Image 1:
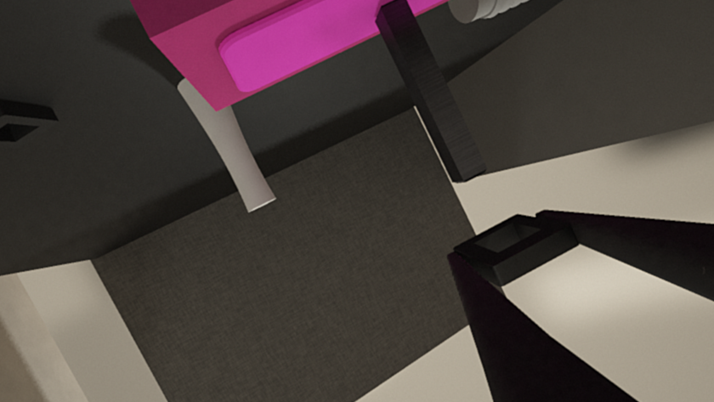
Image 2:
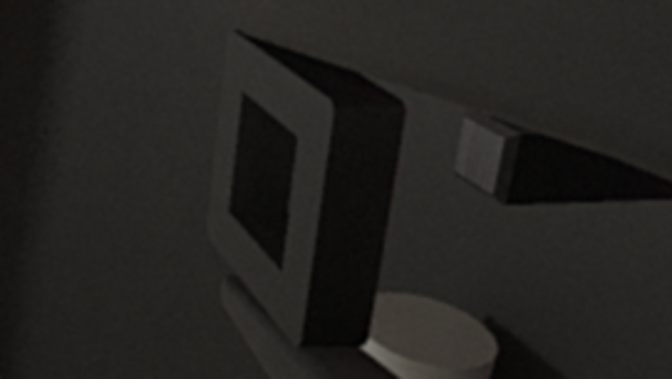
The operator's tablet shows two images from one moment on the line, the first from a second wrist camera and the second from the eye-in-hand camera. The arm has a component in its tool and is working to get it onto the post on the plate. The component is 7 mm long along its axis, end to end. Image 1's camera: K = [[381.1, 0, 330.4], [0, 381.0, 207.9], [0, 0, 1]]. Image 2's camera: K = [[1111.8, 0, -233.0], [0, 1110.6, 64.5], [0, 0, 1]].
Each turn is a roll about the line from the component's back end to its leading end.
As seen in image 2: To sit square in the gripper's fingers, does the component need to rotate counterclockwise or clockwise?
counterclockwise
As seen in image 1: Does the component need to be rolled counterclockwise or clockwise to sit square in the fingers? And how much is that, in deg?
8° clockwise
